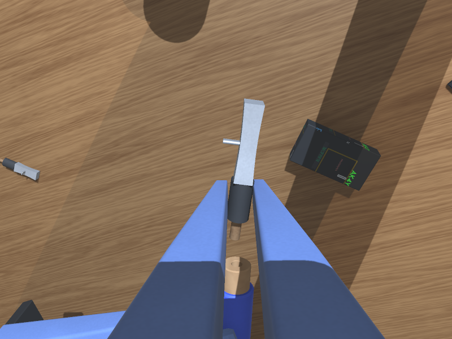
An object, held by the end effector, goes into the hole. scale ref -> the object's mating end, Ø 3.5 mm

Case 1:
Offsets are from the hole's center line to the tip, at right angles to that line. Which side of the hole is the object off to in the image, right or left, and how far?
Left, 1 mm

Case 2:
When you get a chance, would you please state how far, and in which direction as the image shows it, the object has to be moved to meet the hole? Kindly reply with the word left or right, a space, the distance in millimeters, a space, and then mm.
right 1 mm

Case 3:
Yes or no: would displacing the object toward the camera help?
Yes

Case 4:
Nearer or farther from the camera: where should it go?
nearer

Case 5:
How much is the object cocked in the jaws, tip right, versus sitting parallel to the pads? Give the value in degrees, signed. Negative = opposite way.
-8.9

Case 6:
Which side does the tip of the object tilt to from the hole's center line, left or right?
Left

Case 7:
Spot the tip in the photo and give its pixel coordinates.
[234, 237]

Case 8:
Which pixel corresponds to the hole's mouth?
[236, 263]

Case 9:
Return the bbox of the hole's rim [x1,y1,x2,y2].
[231, 260, 242, 266]

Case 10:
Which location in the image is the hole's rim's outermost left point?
[231, 263]

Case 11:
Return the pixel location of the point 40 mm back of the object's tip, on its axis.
[251, 123]

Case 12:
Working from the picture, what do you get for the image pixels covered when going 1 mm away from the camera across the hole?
1.6

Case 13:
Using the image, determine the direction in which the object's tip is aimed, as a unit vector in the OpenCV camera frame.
[-0.12, 0.94, 0.31]

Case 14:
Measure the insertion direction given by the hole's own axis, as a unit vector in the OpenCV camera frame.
[-0.04, 0.95, 0.31]

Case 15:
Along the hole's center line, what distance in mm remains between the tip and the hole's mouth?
9 mm

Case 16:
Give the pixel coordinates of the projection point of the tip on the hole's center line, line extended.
[237, 240]

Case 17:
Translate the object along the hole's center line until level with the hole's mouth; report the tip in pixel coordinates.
[233, 261]
